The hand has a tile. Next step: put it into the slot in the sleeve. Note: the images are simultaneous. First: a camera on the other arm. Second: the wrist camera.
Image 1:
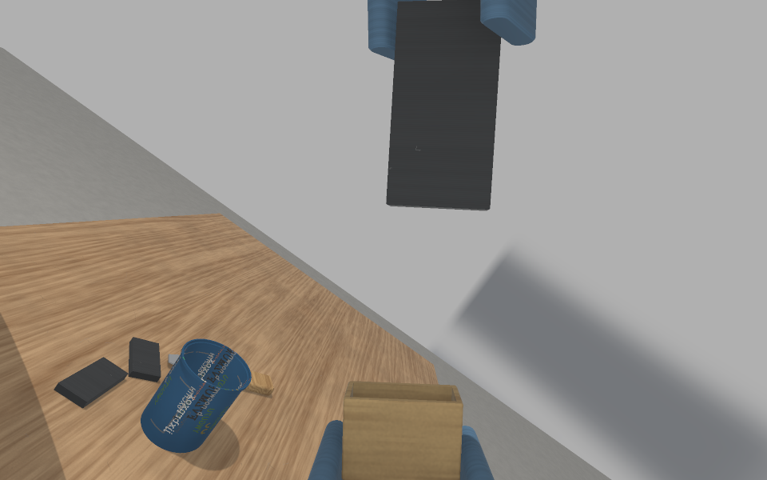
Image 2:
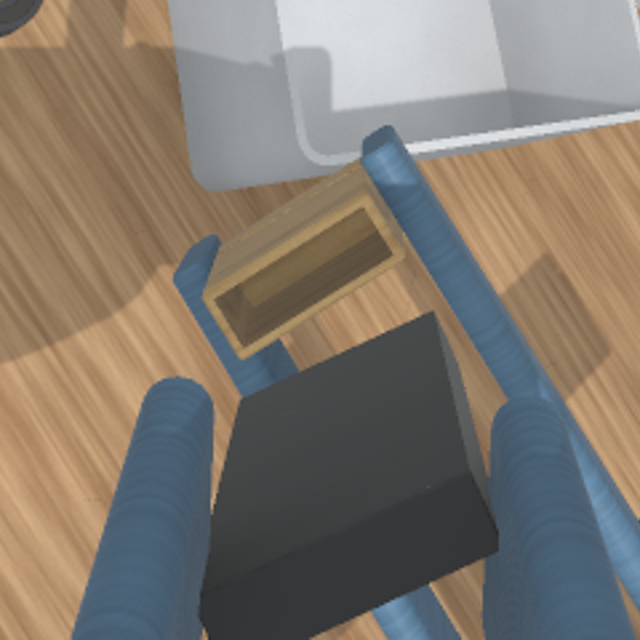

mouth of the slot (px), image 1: (402, 391)
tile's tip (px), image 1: (437, 207)
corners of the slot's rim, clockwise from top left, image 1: (353, 382), (451, 386), (456, 401), (349, 396)
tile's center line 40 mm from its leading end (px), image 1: (448, 30)
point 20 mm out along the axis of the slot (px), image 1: (405, 309)
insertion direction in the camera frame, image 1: [-0.03, 1.00, 0.07]
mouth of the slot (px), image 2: (303, 277)
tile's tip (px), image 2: (348, 381)
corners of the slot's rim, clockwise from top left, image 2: (213, 299), (363, 205), (393, 255), (243, 348)
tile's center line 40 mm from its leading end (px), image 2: (347, 544)
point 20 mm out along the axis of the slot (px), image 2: (297, 324)
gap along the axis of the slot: 44.1 mm
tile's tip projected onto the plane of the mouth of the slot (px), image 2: (349, 264)
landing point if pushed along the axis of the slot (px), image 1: (430, 396)
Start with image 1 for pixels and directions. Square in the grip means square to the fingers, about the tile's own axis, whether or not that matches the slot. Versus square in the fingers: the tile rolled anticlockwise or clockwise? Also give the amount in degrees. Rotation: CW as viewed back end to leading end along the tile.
anticlockwise, 27°
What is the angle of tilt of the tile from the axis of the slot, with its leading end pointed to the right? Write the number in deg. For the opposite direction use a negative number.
-1
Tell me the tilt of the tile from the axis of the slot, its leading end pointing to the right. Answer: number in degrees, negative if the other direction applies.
-1
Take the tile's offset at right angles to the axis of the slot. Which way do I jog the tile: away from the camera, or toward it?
away
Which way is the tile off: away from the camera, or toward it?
toward
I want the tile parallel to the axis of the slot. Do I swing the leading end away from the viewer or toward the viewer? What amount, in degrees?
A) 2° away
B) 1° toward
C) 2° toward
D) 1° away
A
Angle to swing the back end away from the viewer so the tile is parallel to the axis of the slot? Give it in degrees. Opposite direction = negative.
-2
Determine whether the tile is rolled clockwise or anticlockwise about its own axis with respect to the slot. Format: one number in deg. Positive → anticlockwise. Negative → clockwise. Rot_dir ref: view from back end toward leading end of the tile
-7
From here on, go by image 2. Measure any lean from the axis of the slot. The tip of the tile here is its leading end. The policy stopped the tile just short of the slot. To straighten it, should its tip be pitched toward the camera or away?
Its tip should be pitched toward the camera.
